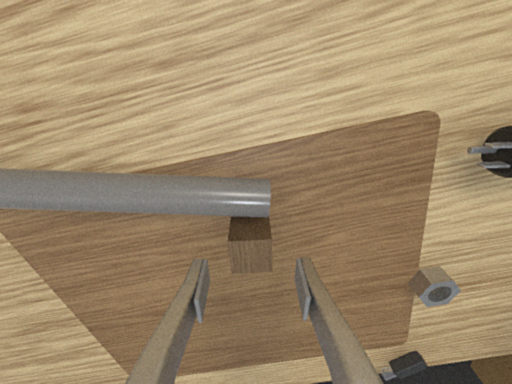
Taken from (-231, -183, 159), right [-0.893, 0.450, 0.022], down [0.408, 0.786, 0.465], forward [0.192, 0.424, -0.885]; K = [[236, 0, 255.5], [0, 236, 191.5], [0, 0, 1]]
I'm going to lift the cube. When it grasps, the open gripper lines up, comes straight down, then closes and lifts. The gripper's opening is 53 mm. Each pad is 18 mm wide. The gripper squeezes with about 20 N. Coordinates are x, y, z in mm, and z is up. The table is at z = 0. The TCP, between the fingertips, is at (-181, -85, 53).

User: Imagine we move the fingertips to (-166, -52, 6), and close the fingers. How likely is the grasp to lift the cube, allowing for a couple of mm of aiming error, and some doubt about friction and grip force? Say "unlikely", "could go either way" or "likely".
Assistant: could go either way

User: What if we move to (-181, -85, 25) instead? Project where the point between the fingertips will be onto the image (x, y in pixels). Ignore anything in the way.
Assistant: (251, 239)

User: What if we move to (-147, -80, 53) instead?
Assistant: (209, 292)

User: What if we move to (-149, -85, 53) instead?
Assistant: (207, 286)
